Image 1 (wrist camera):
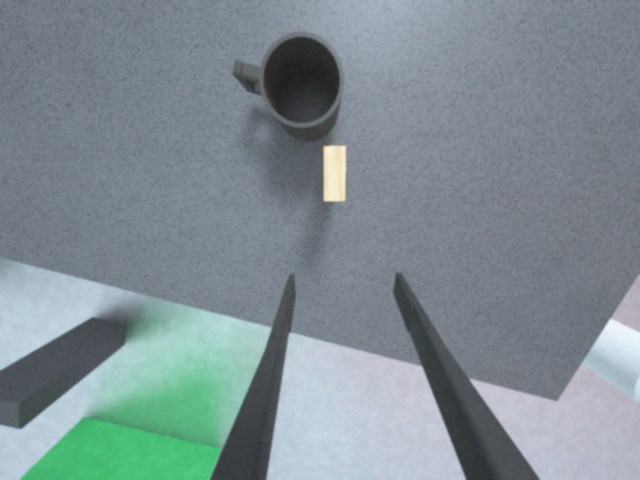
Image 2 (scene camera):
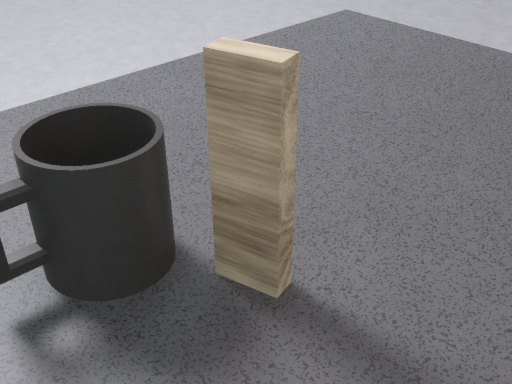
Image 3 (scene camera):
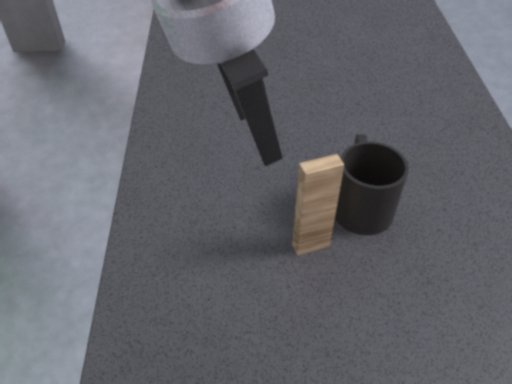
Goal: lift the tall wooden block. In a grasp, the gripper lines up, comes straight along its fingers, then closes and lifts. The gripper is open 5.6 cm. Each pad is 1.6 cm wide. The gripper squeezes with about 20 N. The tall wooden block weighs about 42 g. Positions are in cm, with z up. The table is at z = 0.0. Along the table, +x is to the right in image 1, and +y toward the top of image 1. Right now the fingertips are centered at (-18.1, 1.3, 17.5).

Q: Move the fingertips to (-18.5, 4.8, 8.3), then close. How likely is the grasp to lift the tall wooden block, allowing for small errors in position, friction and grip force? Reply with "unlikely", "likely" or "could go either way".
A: could go either way

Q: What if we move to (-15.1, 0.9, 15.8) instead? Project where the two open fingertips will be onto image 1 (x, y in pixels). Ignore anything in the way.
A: (345, 278) and (433, 277)

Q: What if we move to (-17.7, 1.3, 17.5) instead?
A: (301, 284) and (400, 282)

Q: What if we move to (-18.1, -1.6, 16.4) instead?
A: (298, 318) and (386, 317)
